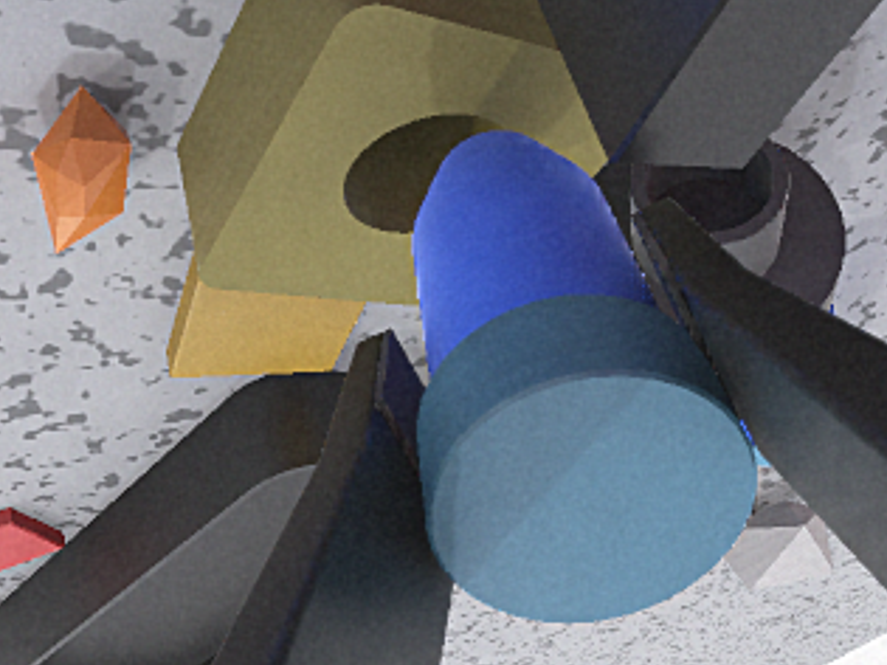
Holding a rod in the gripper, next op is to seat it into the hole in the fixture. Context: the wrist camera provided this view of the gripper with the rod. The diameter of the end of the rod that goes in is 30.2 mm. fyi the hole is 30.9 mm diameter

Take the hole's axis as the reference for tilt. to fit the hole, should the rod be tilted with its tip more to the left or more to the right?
left

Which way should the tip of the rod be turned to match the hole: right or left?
Left

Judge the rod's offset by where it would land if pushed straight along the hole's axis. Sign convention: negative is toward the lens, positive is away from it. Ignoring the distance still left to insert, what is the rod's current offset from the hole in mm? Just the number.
-2.5

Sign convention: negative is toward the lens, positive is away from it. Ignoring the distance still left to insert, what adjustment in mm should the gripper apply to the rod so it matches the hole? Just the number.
2.5

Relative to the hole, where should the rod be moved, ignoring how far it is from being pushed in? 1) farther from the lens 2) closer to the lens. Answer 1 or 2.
1

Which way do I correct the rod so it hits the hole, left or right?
left

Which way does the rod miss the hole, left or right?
right

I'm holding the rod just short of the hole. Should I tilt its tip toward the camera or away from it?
Toward the camera.
